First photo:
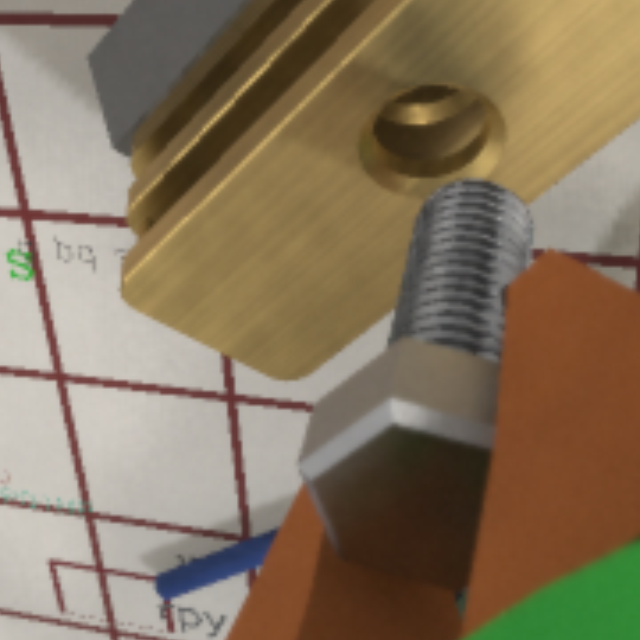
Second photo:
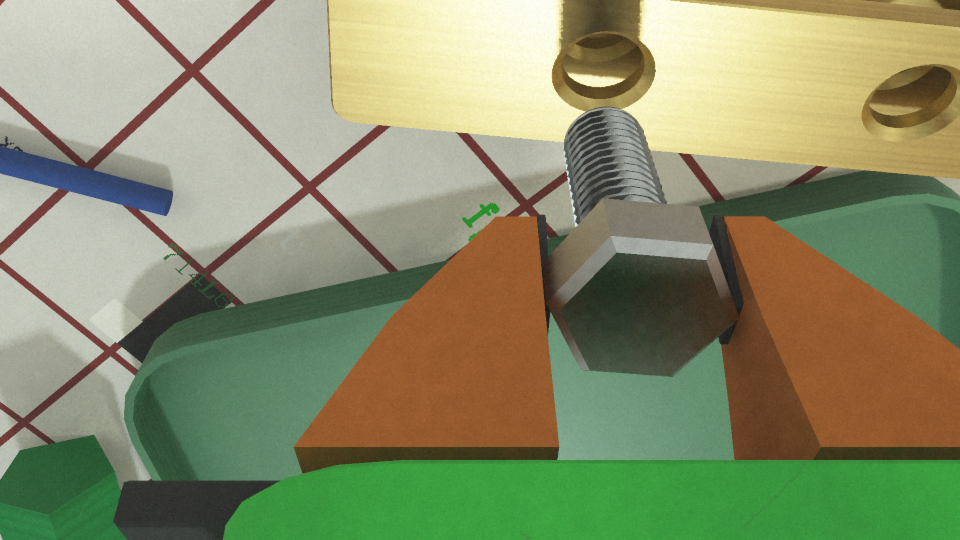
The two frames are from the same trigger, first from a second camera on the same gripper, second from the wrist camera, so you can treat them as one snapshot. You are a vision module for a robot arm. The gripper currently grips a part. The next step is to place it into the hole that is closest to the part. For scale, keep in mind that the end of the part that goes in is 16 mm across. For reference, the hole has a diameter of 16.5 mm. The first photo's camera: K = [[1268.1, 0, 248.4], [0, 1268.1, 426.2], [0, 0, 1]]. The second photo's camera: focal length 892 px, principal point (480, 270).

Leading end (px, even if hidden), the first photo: (474, 226)
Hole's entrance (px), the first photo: (431, 143)
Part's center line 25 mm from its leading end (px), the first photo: (455, 340)
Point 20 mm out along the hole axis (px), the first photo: (445, 245)
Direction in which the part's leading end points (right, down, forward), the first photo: [0.22, -0.66, 0.72]
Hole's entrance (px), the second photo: (603, 74)
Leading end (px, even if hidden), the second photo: (603, 141)
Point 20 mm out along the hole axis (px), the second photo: (609, 144)
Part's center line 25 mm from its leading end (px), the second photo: (619, 210)
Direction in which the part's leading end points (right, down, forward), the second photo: [0.00, -0.59, 0.81]
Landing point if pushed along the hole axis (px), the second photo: (599, 97)
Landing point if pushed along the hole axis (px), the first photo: (464, 161)
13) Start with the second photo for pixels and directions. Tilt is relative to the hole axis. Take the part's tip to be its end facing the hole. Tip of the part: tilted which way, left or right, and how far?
4° to the left
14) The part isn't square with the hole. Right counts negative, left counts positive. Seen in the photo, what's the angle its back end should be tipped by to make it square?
4°
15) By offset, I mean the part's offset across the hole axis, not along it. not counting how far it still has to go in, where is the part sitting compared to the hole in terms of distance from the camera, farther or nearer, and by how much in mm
farther, 5.8 mm
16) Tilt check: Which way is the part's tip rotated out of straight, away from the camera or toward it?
The tip is rotated 16° away from the camera.
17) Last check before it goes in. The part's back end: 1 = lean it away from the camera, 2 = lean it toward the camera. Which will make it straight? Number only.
1
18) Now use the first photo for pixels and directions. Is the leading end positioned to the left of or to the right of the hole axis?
Right
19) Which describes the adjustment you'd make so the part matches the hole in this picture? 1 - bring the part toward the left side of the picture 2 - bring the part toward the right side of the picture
1
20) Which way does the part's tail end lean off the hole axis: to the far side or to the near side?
Near side
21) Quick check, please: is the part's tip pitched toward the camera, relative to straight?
No
